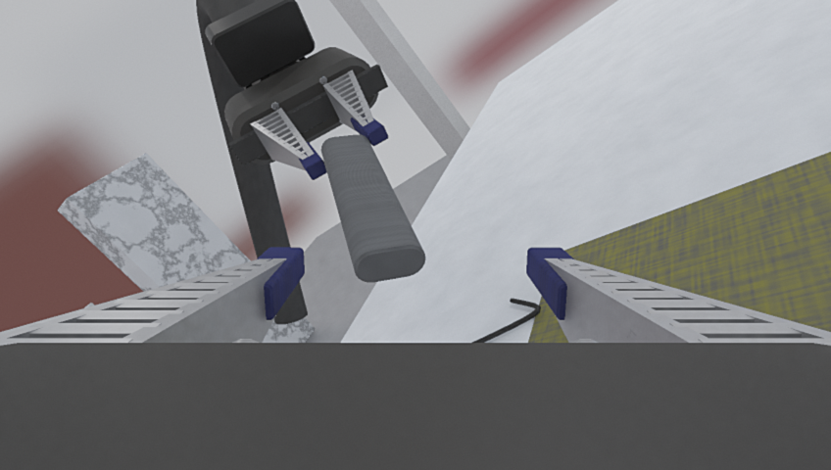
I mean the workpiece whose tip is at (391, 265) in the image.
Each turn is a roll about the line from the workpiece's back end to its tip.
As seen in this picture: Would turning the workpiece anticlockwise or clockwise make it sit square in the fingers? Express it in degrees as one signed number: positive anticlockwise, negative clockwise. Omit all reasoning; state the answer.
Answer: 20
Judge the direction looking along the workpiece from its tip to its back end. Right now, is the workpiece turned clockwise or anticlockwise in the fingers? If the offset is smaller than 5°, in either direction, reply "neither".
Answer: clockwise
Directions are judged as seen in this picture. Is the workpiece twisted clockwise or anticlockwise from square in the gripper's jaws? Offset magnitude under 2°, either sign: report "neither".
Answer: clockwise
